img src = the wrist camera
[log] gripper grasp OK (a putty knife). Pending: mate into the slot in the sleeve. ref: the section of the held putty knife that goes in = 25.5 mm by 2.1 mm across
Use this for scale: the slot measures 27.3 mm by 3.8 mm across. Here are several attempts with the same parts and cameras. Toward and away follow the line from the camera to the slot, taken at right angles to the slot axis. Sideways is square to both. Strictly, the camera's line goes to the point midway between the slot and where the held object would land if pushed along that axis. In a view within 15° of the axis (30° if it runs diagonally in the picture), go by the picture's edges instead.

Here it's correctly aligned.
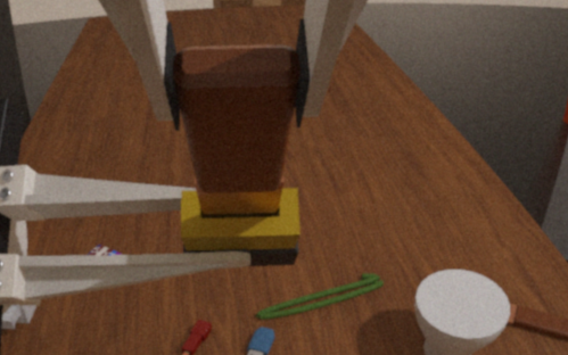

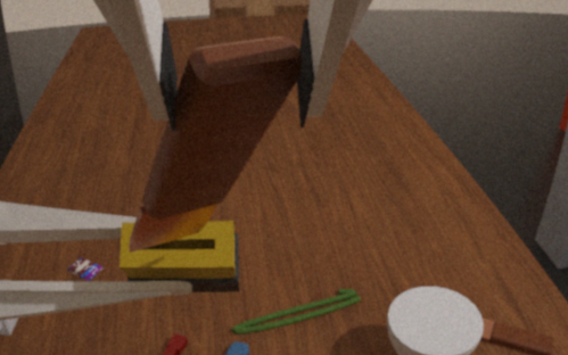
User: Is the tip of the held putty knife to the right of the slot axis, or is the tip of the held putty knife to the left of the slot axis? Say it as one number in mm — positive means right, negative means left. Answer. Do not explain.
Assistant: -3
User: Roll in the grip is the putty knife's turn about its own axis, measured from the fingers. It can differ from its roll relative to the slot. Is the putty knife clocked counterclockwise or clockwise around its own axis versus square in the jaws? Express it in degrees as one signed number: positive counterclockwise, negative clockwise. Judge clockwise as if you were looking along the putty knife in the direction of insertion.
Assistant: 23
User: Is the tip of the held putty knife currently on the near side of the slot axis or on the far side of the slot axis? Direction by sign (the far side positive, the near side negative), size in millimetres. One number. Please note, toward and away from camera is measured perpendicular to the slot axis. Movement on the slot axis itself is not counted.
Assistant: -1
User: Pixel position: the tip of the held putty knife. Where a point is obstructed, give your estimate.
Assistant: [164, 241]
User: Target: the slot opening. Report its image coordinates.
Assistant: [176, 244]
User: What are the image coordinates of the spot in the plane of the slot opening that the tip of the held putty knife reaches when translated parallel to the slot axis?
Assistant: [169, 251]

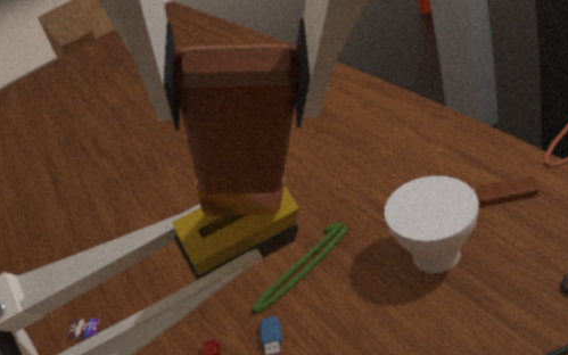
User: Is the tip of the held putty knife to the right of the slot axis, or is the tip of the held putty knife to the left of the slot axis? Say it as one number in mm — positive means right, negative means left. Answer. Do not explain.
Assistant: 2
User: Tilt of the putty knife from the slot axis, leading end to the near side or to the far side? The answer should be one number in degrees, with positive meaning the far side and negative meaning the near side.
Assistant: 0
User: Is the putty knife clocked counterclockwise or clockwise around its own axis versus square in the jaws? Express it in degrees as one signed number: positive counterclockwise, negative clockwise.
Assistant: 0
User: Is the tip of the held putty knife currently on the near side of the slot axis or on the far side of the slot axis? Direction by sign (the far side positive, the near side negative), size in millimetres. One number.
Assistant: 0
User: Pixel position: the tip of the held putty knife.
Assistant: [241, 213]
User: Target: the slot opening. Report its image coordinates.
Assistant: [235, 215]
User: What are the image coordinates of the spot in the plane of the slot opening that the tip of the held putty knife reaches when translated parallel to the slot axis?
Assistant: [241, 213]

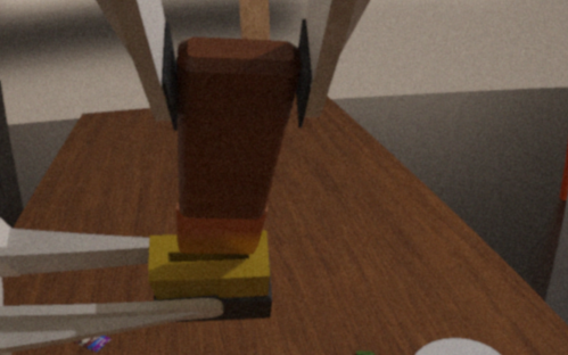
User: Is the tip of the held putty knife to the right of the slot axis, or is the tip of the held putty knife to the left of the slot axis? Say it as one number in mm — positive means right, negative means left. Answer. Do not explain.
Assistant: 3
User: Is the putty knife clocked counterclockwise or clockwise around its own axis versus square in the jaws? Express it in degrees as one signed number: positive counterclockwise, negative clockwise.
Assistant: 0
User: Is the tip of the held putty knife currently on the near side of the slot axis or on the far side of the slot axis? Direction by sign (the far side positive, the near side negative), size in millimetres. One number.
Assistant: -1
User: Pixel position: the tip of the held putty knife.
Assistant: [216, 252]
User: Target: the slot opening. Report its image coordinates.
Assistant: [208, 255]
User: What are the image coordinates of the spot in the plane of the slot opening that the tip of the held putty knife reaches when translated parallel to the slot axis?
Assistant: [217, 256]

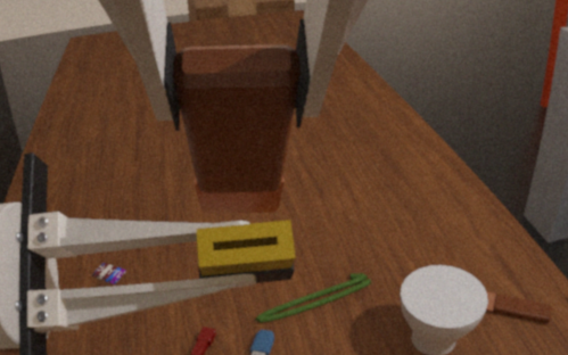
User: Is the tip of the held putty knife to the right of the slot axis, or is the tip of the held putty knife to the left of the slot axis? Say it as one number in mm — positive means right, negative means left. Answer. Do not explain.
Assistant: -2
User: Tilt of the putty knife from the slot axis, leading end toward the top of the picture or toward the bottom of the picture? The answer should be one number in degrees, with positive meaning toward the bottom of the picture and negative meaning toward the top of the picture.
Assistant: 0
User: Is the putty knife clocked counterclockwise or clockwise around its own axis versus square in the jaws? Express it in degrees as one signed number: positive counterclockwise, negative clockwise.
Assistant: 0
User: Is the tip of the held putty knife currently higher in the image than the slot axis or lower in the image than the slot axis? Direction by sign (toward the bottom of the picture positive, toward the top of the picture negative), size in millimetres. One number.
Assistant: 0
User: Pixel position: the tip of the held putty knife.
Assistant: [239, 211]
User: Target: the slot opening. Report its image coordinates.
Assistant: [245, 243]
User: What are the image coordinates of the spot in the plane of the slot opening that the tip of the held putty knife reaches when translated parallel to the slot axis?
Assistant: [240, 244]

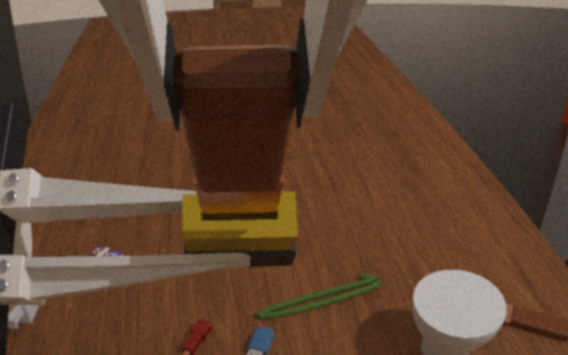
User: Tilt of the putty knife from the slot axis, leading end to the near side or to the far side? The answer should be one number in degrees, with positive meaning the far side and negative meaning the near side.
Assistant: 0
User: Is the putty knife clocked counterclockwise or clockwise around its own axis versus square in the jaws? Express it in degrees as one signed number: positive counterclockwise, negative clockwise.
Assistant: 0
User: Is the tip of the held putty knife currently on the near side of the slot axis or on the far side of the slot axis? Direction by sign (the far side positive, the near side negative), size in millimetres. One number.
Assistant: -1
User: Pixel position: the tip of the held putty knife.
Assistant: [239, 211]
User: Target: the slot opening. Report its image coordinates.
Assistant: [239, 215]
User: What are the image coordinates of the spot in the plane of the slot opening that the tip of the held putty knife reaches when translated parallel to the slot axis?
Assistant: [239, 217]

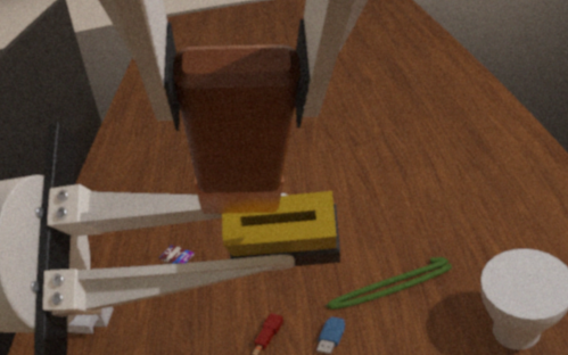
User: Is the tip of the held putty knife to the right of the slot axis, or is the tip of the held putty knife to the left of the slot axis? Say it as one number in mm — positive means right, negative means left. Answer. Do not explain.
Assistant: -11
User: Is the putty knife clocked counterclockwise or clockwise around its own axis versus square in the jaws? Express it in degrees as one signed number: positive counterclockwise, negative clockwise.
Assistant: 0
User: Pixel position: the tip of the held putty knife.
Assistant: [239, 211]
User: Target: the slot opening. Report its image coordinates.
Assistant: [277, 218]
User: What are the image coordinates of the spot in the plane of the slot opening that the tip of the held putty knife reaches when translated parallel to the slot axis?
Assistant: [245, 220]
